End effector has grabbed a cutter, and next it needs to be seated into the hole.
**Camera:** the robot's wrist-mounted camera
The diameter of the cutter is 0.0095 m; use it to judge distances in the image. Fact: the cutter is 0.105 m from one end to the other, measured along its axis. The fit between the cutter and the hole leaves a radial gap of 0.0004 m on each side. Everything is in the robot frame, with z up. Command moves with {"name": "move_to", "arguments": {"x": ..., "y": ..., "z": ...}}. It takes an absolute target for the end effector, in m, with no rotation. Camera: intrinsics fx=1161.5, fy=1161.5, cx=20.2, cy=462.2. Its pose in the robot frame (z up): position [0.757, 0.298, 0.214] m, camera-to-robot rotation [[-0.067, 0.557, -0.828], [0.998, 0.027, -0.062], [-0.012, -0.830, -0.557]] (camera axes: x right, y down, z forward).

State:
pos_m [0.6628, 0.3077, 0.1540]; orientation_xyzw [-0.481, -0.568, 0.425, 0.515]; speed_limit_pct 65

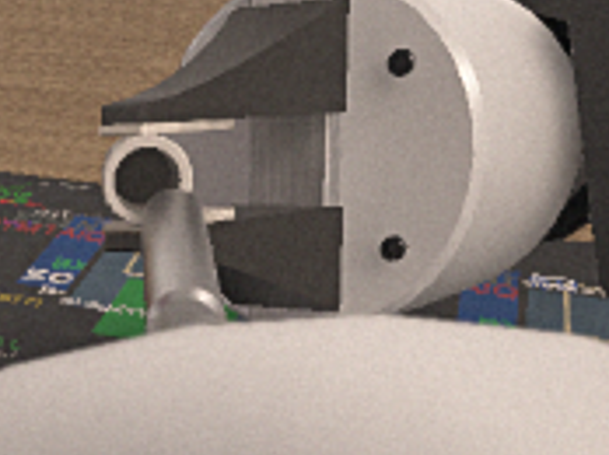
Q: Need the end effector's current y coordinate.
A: 0.3077 m
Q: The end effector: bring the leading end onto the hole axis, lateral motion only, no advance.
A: {"name": "move_to", "arguments": {"x": 0.6612, "y": 0.3038, "z": 0.1590}}
